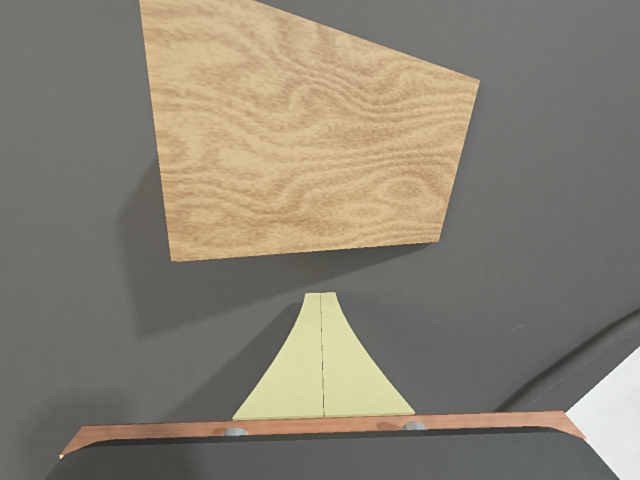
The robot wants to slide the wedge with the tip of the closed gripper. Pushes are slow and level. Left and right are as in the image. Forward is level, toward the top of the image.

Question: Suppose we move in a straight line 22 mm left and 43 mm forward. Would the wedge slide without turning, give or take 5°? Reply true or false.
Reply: false

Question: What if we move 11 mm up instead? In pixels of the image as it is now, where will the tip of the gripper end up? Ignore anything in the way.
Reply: (321, 312)
